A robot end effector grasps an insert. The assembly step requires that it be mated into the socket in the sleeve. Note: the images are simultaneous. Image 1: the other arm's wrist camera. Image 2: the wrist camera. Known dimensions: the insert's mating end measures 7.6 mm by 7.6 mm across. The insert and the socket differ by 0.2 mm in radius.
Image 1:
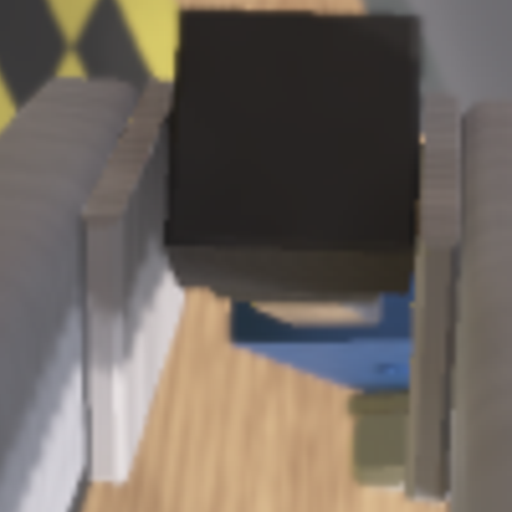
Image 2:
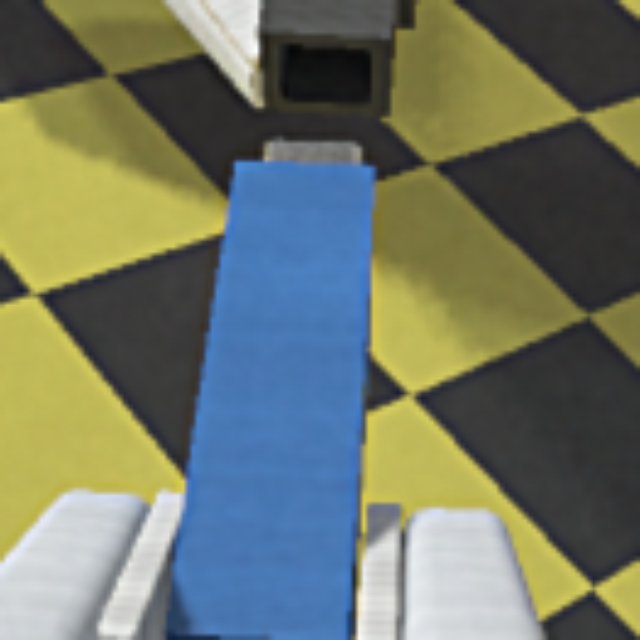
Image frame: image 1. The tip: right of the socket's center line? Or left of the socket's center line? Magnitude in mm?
0.1 mm left

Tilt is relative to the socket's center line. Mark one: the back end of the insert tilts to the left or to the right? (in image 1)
right

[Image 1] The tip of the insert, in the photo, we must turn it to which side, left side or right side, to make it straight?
right
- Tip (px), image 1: (296, 256)
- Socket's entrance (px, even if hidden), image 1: (297, 224)
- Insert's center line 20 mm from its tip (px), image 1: (372, 298)
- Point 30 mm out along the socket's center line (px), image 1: (298, 305)
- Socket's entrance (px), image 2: (324, 75)
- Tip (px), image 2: (313, 177)
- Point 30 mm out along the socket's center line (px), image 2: (290, 392)
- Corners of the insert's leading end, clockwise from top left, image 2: (266, 137), (361, 141), (359, 215), (268, 211)
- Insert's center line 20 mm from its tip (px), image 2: (296, 346)
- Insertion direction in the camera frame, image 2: [0.06, -0.85, 0.53]
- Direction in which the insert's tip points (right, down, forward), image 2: [0.02, -0.64, 0.77]
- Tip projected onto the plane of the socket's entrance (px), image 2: (325, 76)
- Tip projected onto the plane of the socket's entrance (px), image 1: (295, 224)

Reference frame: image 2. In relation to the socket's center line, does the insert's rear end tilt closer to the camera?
Yes
